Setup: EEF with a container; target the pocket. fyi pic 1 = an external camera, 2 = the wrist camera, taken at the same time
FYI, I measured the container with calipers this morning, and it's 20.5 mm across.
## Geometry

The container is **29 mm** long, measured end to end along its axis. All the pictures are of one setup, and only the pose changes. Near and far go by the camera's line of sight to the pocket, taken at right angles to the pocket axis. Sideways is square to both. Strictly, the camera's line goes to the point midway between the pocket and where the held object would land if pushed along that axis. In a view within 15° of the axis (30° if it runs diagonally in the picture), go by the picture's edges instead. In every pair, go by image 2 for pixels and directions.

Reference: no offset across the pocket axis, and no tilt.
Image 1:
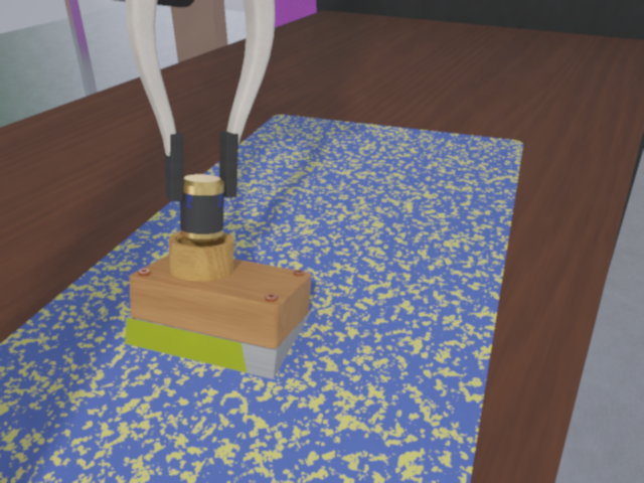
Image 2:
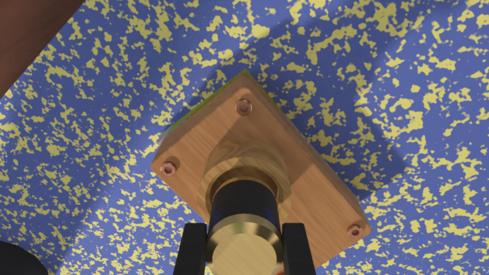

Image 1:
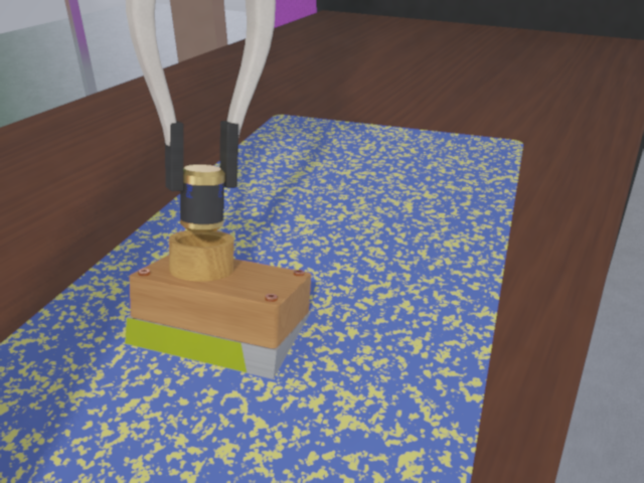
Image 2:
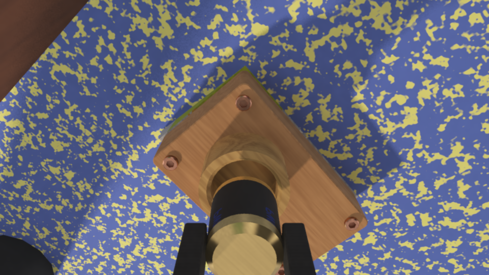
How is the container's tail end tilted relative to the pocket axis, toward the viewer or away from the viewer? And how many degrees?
0 deg
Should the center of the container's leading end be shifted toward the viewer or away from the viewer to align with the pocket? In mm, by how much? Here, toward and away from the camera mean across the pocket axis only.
0.1 mm toward
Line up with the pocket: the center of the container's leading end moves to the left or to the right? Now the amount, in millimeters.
0.0 mm
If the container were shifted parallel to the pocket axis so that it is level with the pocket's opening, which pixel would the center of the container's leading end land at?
[244, 192]
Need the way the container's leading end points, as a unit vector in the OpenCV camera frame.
[0.00, -0.37, 0.93]

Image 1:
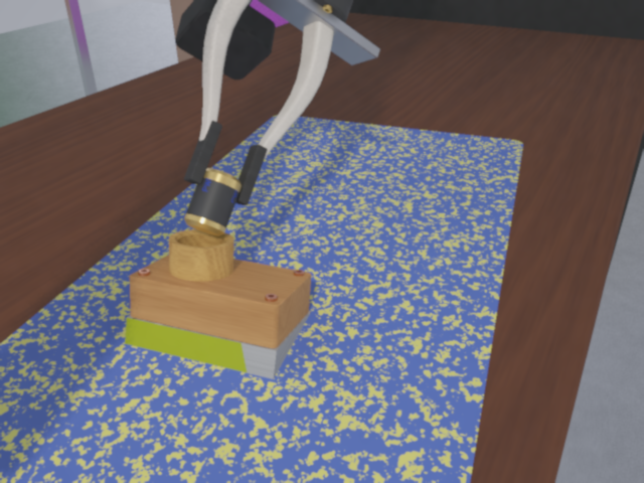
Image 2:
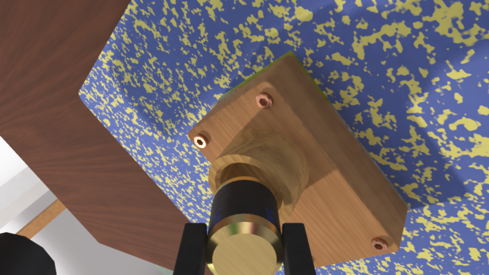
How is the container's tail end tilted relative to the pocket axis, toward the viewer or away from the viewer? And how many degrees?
25 deg toward
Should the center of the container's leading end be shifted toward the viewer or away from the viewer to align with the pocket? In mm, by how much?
0.2 mm away
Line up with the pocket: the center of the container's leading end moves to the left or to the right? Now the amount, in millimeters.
0.5 mm left
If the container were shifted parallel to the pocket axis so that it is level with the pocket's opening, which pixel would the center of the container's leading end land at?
[250, 193]
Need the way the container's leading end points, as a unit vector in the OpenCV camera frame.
[0.00, -0.37, 0.93]

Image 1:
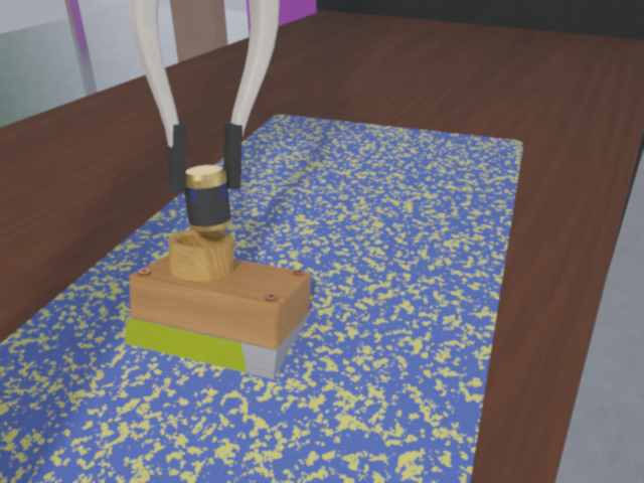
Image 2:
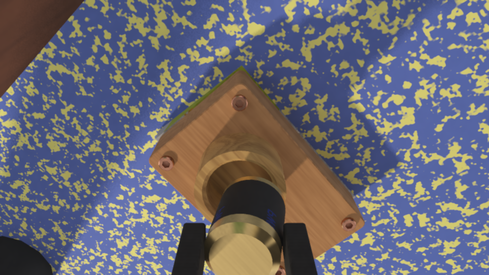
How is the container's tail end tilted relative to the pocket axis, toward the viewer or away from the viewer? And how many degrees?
0 deg
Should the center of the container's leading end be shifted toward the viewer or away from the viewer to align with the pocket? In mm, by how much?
0.2 mm toward
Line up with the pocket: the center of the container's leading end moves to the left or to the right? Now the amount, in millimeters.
4.6 mm left
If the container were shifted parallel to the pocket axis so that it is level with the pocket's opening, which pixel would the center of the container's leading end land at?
[253, 193]
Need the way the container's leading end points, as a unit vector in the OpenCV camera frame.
[0.15, -0.38, 0.91]

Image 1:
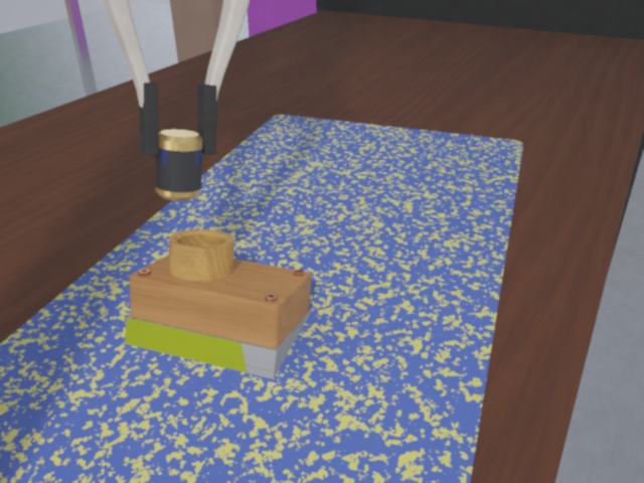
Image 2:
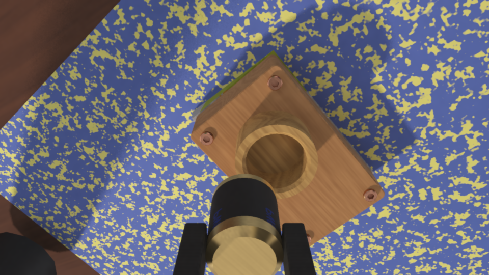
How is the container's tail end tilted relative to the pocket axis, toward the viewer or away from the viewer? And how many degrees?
3 deg away
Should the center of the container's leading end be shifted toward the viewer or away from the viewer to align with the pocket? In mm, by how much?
0.1 mm toward
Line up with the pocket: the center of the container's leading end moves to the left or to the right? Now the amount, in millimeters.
12.0 mm right
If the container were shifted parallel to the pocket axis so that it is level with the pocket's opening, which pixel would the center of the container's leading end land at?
[244, 166]
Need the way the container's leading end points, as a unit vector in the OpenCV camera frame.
[0.00, -0.44, 0.90]

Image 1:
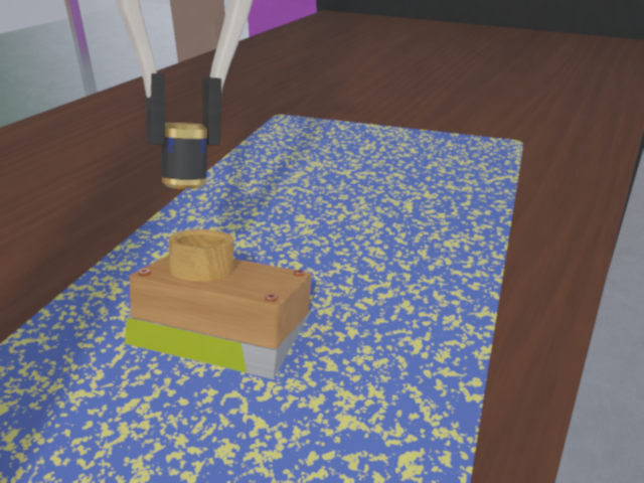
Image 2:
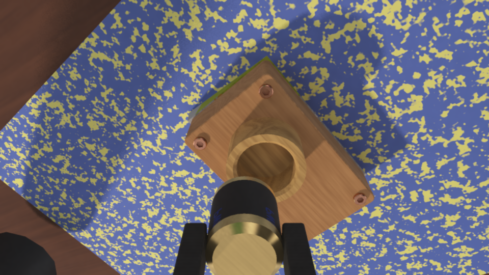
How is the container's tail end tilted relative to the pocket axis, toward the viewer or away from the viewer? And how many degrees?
4 deg toward
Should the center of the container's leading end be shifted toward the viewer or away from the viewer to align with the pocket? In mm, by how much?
3.4 mm away
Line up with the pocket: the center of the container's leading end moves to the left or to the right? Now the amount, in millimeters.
7.5 mm right
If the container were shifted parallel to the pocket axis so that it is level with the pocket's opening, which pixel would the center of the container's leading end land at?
[246, 162]
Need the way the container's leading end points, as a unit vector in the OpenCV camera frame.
[0.00, -0.37, 0.93]
